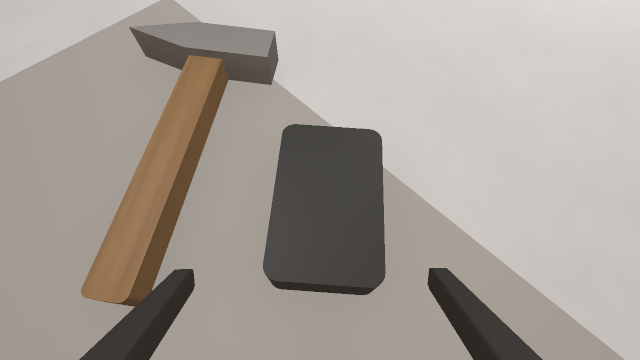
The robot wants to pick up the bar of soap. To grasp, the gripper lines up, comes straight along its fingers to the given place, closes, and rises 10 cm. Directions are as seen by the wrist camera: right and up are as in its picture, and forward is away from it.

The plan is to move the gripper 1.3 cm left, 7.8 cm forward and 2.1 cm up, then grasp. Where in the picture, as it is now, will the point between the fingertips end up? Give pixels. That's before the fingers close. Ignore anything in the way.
[293, 202]

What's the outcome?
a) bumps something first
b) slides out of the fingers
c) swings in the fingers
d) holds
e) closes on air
a

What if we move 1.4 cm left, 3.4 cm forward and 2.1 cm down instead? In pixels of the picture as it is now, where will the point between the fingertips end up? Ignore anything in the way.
[283, 300]

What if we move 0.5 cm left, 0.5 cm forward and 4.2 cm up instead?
[298, 162]
